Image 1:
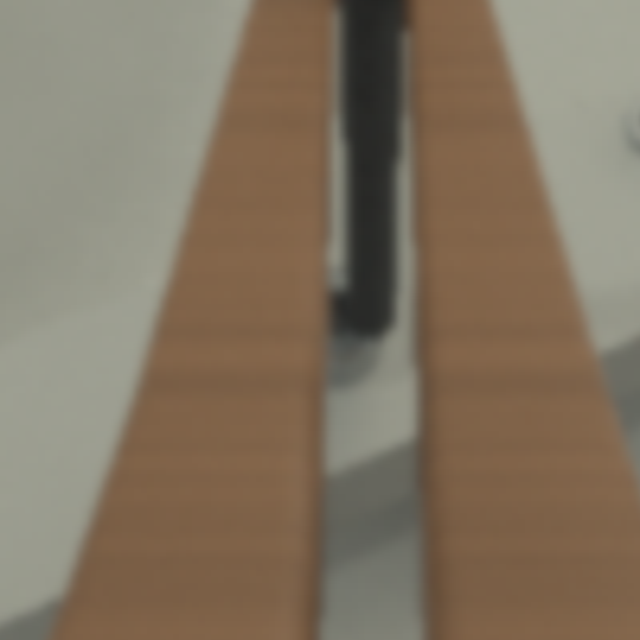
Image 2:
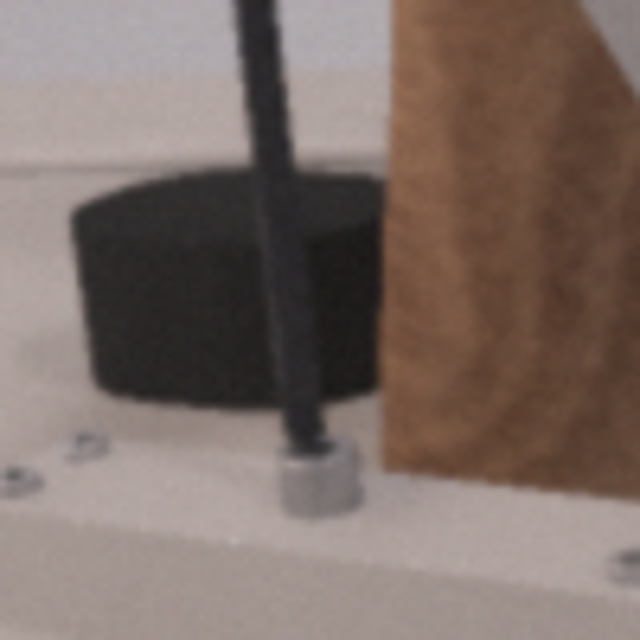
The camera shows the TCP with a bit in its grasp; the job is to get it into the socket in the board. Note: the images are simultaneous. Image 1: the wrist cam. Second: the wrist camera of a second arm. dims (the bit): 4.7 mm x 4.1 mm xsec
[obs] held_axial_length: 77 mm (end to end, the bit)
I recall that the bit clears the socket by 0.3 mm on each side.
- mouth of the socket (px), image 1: (331, 311)
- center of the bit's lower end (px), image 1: (371, 318)
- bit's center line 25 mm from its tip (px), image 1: (371, 186)
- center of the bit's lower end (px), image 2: (305, 437)
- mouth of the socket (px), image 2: (316, 447)
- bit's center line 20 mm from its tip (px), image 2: (284, 261)
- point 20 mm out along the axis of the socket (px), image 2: (296, 269)
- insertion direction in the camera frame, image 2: [0.07, 0.93, 0.36]
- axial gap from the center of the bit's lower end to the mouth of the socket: 0.1 mm
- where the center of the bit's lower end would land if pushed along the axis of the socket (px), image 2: (305, 438)
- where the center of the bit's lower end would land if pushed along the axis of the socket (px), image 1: (371, 319)

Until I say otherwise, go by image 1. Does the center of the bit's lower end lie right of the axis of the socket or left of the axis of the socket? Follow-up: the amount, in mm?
right, 3.5 mm

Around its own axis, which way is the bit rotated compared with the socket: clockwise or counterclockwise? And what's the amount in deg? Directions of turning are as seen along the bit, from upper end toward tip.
Hard to tell from this view: somewhere between 12° clockwise and 18° counterclockwise. I'd look again from closer, or from another side.
